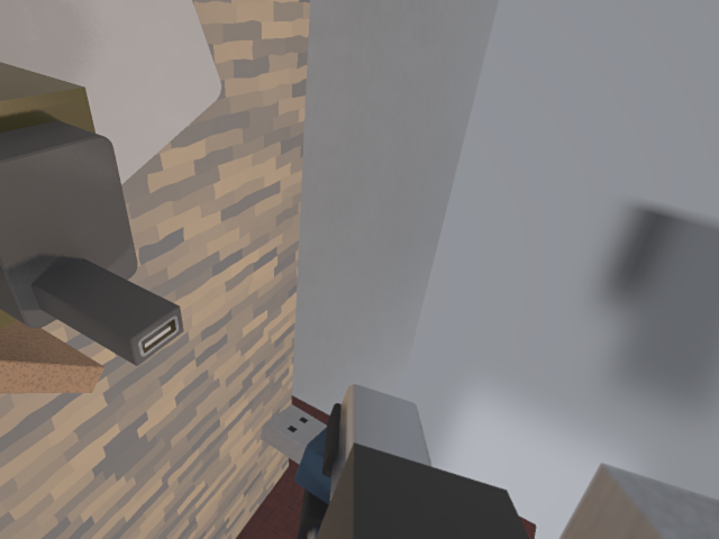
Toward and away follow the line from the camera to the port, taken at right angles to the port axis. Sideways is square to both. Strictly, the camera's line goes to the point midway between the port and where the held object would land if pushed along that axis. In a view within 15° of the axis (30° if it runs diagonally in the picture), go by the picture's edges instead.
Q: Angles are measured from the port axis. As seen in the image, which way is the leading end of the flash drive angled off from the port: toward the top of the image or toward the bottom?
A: top
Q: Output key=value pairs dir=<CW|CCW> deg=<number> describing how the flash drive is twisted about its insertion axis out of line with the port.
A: dir=CW deg=24
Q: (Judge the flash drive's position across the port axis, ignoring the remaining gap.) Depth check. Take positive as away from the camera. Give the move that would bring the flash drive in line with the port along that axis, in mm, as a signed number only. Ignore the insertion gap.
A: +7.6
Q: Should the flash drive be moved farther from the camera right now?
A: Yes
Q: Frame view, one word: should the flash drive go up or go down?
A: up
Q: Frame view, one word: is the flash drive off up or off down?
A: down
